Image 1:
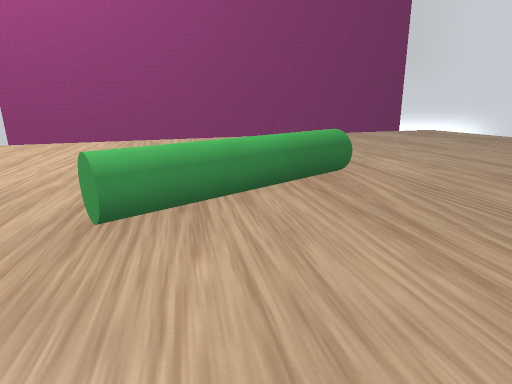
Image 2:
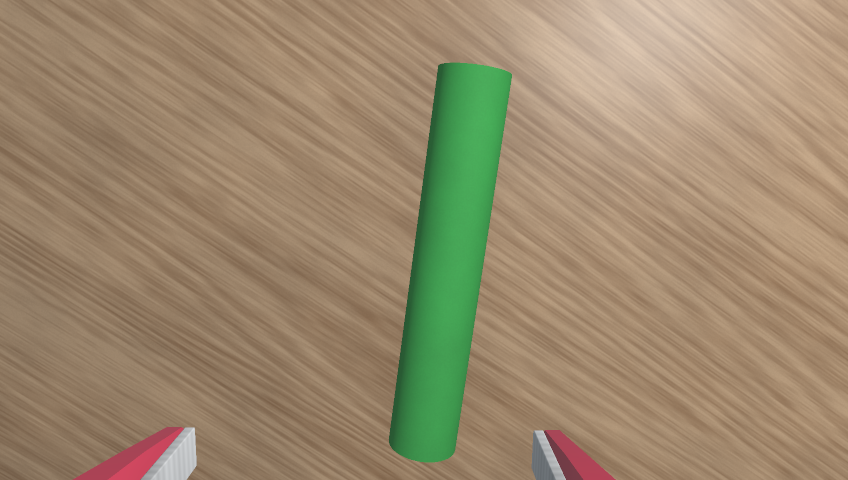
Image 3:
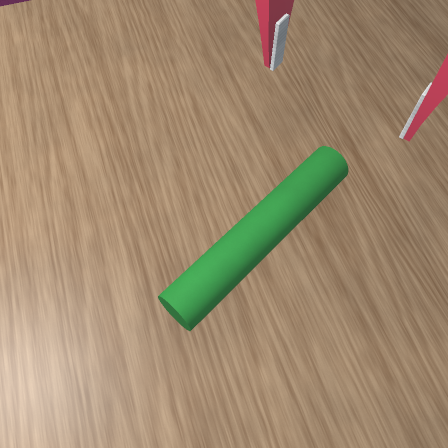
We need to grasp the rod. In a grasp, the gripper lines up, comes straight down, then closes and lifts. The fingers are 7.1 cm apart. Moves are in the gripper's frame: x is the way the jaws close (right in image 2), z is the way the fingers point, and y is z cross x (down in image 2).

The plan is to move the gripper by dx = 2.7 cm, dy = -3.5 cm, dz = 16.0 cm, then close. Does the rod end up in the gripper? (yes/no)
yes

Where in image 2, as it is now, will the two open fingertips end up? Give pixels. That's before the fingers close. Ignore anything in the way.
(378, 211) and (521, 213)

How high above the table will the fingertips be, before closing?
2.1 cm
